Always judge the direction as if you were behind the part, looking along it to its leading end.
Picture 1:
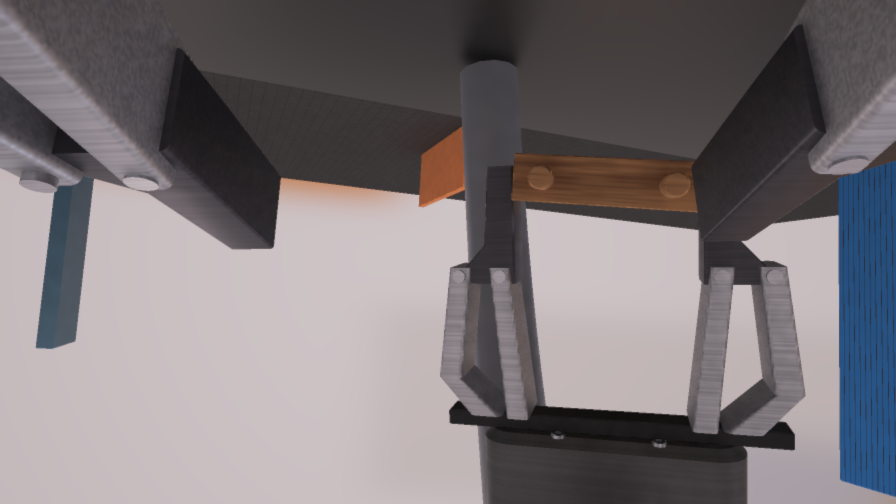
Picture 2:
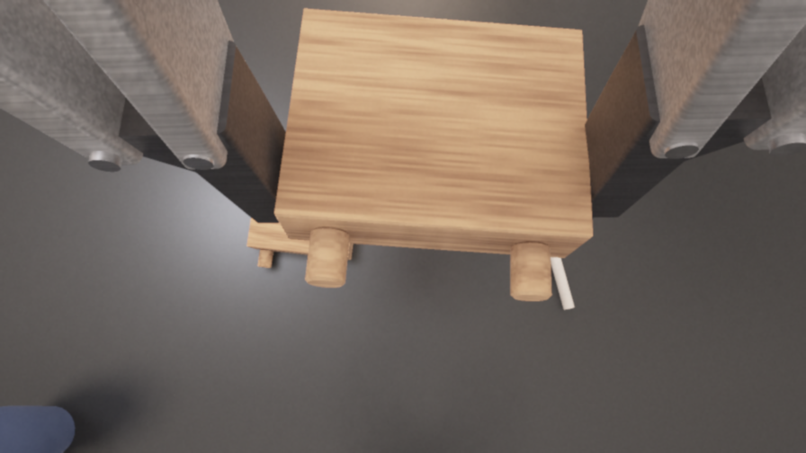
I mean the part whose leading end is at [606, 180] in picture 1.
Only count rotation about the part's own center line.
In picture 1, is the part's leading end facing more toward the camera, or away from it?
Toward
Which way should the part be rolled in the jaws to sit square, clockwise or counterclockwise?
Clockwise
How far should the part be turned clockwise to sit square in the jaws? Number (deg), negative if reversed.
6
